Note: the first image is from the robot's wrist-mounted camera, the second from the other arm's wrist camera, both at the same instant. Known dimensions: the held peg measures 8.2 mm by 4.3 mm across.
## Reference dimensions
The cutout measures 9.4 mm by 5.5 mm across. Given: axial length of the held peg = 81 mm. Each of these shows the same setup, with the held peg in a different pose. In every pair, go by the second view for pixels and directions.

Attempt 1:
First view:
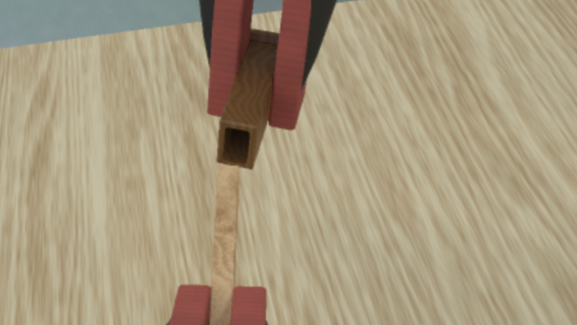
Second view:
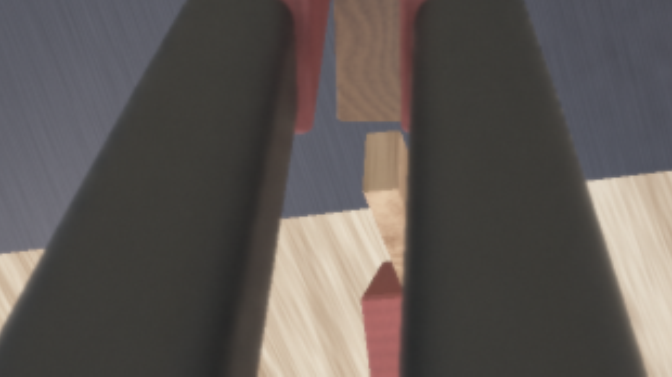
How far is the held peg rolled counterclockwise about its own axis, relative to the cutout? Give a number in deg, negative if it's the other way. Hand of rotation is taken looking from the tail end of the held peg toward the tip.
3

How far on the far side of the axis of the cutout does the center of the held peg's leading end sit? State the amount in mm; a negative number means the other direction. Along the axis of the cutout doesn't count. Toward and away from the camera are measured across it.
-0.1

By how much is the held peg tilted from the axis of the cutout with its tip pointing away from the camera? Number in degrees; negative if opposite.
-19

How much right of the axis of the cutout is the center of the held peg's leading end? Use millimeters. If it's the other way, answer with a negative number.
0.6

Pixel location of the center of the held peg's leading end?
(382,161)

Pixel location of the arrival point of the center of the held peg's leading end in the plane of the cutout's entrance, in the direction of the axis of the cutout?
(380,92)

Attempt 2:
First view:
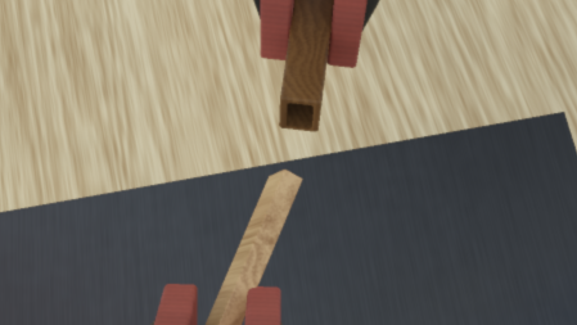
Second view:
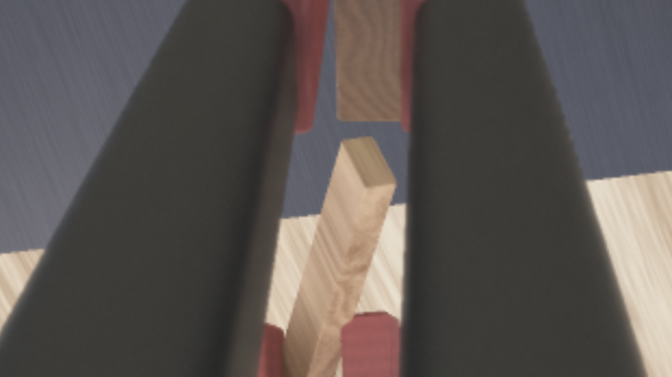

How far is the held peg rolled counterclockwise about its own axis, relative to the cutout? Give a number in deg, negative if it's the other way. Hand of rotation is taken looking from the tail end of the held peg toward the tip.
-26

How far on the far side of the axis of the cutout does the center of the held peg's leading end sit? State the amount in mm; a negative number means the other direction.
3.6

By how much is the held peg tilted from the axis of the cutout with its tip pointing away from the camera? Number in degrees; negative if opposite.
-6

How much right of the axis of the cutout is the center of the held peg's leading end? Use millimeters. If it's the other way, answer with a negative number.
-1.0

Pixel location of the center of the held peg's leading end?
(369,161)

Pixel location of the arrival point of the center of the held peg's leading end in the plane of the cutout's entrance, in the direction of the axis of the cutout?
(366,75)

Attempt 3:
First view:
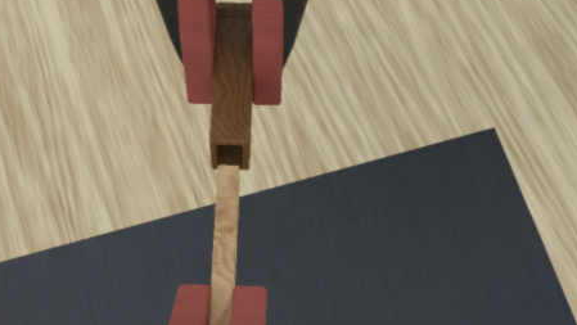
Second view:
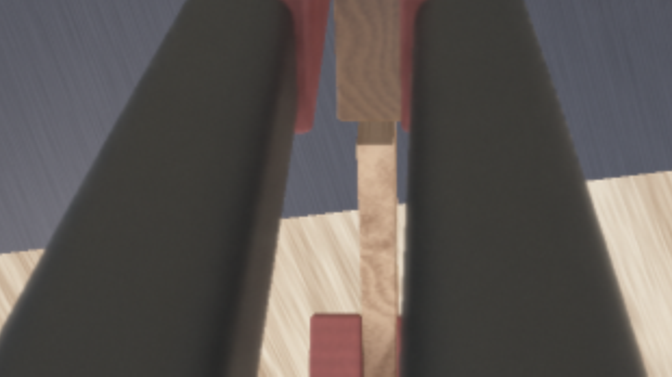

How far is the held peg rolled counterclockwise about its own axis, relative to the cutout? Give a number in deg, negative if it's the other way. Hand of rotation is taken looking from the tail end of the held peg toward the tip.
0

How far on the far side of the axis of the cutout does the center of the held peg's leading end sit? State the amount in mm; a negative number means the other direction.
0.0

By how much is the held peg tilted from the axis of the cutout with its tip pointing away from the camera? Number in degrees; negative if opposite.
0

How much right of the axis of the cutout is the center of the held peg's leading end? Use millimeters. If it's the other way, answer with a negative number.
0.0

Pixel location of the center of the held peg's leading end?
(376,123)

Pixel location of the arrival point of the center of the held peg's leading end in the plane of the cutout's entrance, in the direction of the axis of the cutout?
(375,92)
